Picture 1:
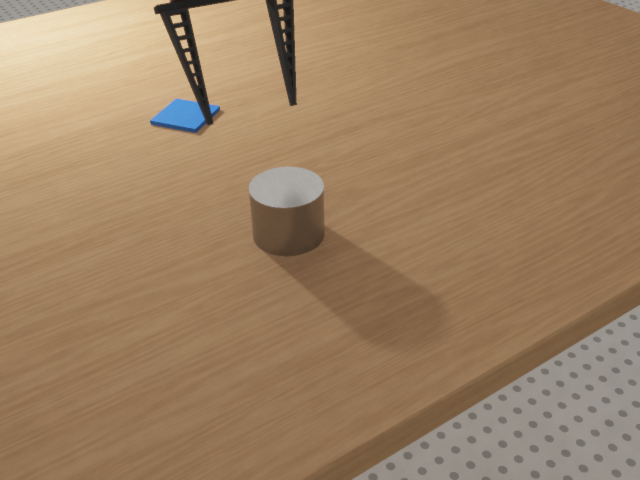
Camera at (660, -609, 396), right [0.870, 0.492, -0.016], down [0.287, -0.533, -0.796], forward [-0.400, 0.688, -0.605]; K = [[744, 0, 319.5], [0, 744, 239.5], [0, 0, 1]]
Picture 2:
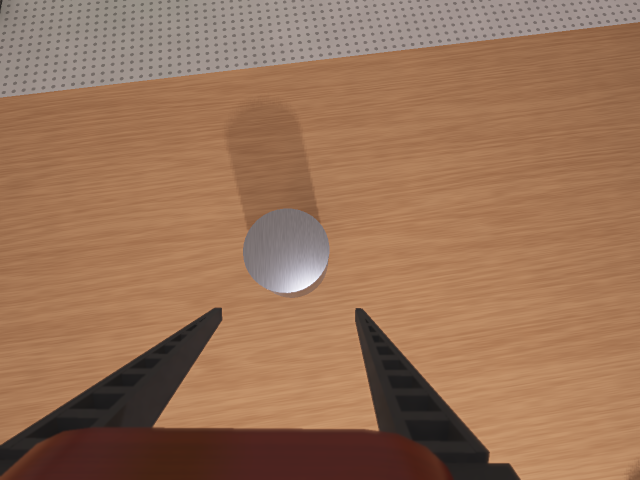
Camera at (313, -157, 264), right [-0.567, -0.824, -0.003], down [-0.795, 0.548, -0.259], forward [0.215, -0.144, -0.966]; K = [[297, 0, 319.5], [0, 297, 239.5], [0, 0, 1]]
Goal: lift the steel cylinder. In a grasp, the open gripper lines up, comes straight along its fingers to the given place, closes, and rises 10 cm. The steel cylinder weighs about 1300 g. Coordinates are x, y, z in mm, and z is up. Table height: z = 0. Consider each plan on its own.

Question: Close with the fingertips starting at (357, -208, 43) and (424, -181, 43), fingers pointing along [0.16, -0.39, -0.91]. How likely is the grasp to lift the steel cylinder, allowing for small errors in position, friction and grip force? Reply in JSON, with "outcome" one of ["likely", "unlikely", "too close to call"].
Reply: {"outcome": "unlikely"}

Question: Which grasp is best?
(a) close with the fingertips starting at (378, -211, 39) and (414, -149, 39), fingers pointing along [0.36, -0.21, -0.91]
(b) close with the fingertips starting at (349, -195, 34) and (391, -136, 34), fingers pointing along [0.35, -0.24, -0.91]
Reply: (b)

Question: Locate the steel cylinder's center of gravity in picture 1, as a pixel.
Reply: (287, 210)
